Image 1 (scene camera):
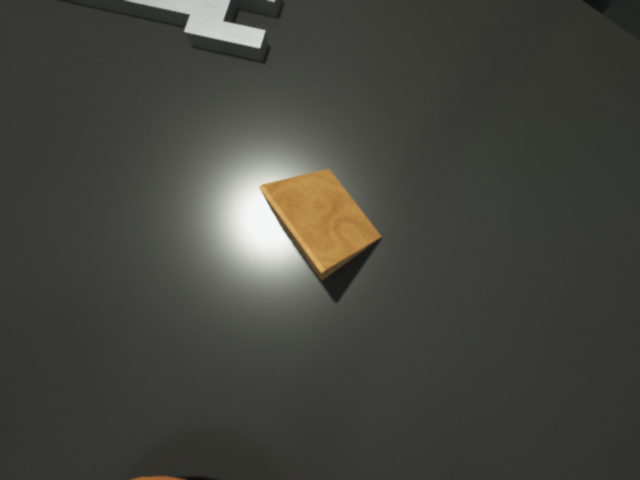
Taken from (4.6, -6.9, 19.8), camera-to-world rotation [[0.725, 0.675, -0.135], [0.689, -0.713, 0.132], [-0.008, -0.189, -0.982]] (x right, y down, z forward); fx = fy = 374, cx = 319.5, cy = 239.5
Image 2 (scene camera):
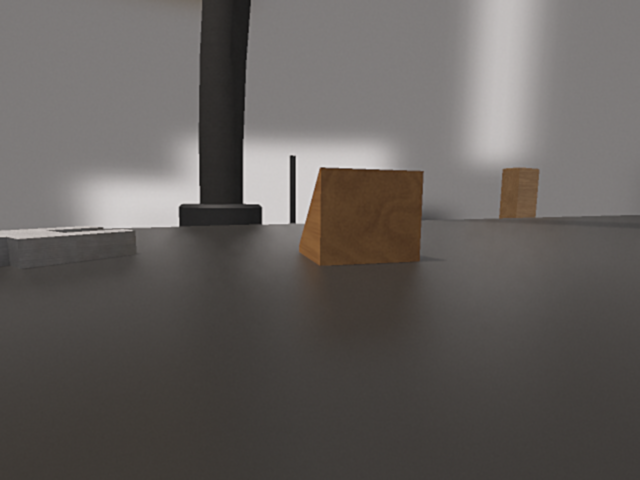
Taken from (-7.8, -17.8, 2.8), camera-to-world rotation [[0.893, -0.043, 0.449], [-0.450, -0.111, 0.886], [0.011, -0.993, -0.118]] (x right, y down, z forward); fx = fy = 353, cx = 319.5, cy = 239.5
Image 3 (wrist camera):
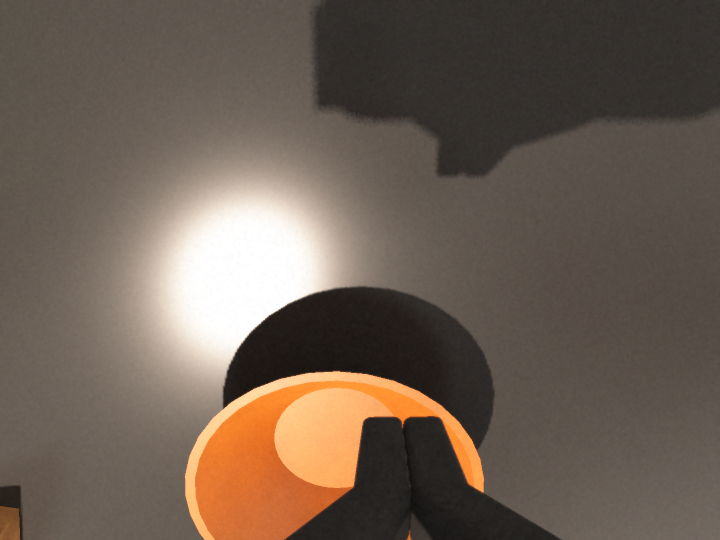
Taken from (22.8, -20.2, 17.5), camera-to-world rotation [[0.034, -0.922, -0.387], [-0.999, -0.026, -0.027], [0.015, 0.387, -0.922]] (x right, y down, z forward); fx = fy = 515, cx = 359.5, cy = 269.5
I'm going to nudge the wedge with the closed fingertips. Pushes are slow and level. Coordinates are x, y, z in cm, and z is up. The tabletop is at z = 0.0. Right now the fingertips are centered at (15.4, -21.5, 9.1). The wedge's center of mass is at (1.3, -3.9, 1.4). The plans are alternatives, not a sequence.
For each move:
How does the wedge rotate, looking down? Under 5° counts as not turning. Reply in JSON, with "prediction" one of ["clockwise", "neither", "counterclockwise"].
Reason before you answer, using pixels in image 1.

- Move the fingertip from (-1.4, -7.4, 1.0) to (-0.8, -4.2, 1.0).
Center of mass: (316, 224)
Path: (231, 237) to (282, 202)
Looking along the push, its line passes 2.1 cm left of the center of mass.
Pushing on the left turns it clockwise.
Answer: {"prediction": "clockwise"}

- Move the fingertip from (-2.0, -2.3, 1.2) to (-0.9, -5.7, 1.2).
Center of mass: (316, 224)
Path: (291, 161) to (260, 220)
Looking along the push, its line passes 2.7 cm right of the center of mass.
Pushing on the right turns it counterclockwise.
Answer: {"prediction": "counterclockwise"}

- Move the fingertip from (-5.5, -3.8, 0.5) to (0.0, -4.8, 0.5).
Center of mass: (316, 224)
Path: (229, 144) to (287, 222)
Looking along the push, its line passes 1.1 cm right of the center of mass.
Pushing on the right turns it counterclockwise.
Answer: {"prediction": "counterclockwise"}

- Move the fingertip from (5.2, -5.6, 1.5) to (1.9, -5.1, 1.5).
Center of mass: (316, 224)
Path: (351, 301) to (307, 248)
Looking along the push, its line passes 1.1 cm left of the center of mass.
Pushing on the left turns it clockwise.
Answer: {"prediction": "clockwise"}

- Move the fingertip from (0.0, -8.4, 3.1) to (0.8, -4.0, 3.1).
Center of mass: (316, 224)
Path: (225, 265) to (306, 208)
Looking along the push, its line passes 0.5 cm left of the center of mass.
Pushing on the left turns it clockwise.
Answer: {"prediction": "clockwise"}
